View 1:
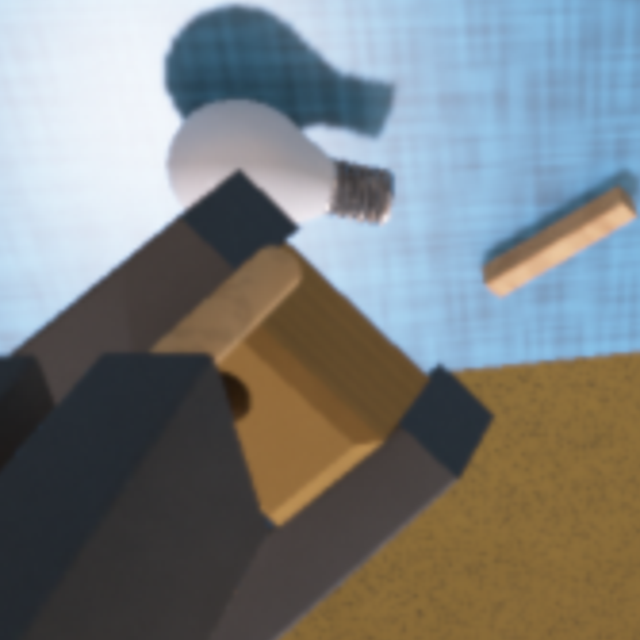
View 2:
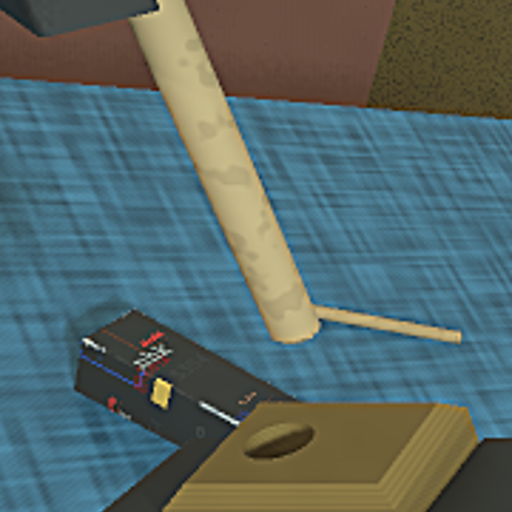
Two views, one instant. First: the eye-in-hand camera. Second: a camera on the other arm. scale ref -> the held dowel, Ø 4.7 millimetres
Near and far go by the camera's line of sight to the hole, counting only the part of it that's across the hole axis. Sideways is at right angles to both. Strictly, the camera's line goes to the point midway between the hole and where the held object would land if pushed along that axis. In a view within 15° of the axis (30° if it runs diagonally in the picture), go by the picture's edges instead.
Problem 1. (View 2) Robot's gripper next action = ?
Shift the held dowel 5.4 mm left and 16.9 mm closer to the camera. Then push it straight in.
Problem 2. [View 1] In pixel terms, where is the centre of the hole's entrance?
x=221, y=396
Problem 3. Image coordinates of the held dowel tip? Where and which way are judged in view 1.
x=279, y=267
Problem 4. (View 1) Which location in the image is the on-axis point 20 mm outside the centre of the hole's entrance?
x=132, y=489
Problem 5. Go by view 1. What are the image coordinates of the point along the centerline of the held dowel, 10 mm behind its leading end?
x=237, y=306
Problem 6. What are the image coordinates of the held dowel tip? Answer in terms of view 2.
x=297, y=335
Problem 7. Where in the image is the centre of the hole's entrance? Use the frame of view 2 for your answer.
x=278, y=440
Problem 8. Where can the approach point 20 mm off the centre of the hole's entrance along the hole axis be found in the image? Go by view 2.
x=189, y=252
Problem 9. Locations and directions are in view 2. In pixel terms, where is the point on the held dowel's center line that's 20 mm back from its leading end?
x=219, y=155
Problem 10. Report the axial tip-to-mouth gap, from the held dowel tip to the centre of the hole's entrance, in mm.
1.6
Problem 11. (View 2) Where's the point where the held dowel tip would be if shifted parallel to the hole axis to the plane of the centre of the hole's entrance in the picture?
x=303, y=348
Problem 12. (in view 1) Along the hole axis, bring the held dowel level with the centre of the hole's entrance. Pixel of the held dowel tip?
x=285, y=261
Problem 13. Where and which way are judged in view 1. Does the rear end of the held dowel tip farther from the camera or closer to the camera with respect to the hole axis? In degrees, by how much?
0 degrees
